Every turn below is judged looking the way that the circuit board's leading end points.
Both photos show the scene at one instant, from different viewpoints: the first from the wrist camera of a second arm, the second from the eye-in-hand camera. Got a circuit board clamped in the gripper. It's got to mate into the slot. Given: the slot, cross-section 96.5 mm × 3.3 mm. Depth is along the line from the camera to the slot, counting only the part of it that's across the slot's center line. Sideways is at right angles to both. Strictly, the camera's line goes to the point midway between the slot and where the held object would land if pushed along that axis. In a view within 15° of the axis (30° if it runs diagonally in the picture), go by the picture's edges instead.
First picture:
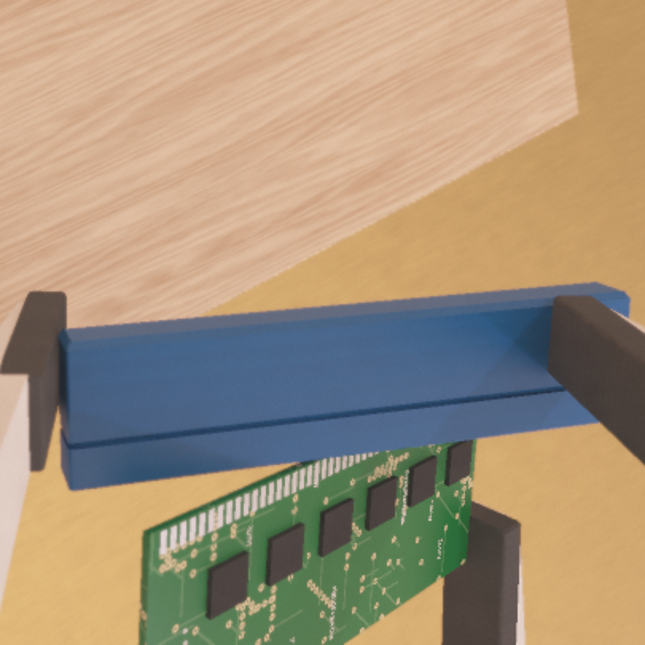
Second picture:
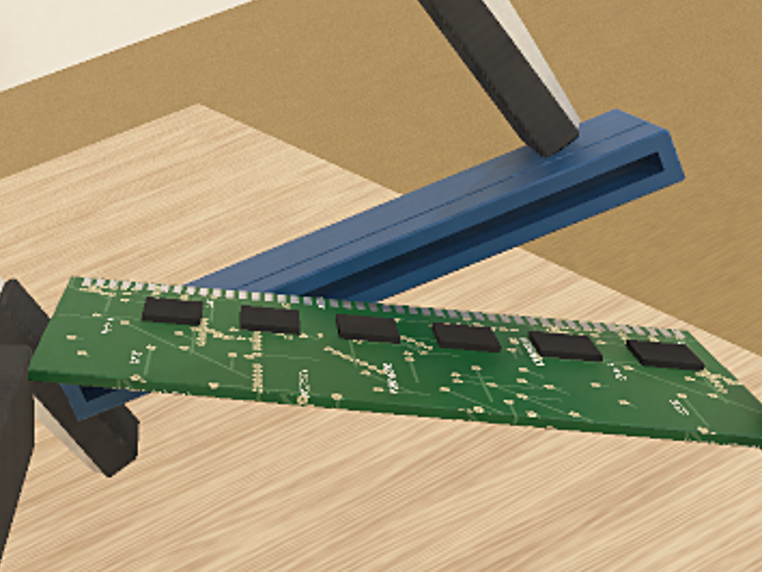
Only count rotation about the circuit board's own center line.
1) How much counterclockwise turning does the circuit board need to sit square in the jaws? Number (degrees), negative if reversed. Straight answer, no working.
4
